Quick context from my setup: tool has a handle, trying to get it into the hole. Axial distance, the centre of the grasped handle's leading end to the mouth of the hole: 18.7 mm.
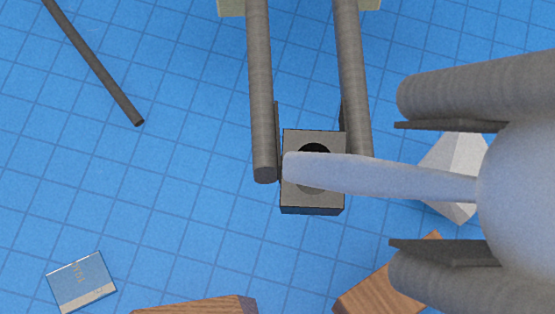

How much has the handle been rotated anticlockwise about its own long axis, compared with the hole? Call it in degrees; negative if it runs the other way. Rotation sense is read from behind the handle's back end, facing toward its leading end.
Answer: 1
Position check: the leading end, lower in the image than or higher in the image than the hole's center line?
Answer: lower
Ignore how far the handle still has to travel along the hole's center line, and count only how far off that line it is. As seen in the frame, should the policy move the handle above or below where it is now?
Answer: Above
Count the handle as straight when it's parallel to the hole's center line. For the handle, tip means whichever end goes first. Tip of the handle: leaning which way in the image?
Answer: Left
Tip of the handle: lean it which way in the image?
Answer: Right
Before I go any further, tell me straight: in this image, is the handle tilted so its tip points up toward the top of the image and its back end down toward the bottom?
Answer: Yes
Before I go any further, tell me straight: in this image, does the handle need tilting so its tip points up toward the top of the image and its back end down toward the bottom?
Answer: No
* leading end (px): (287, 166)
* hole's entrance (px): (313, 168)
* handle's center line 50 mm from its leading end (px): (344, 173)
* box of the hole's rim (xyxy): [294, 142, 332, 194]
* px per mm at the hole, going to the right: 3.1
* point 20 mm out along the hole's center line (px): (315, 160)
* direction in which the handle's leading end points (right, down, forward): [-0.32, -0.02, 0.95]
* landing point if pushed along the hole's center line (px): (288, 173)
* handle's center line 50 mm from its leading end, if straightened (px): (284, 141)
